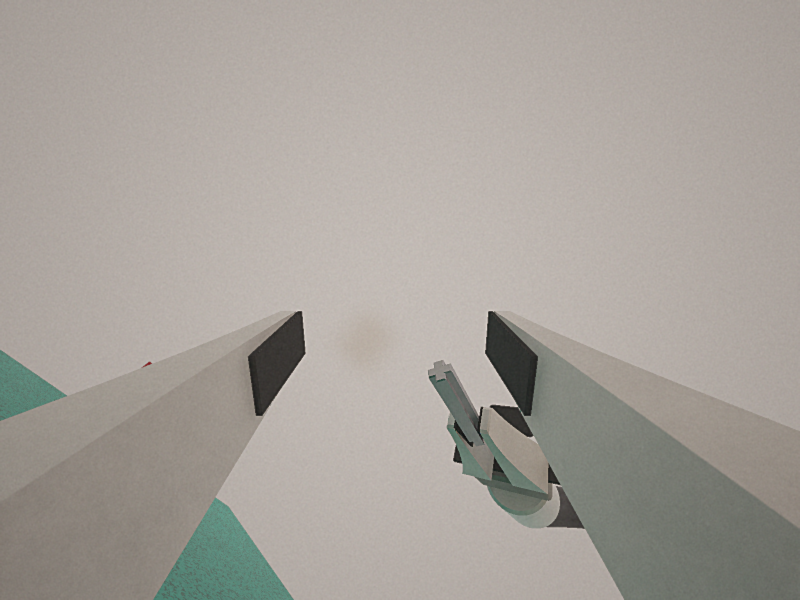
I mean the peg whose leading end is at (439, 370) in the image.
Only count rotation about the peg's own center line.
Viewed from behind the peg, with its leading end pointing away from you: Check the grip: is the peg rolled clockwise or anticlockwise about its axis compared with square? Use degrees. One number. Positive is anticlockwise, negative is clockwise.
-22
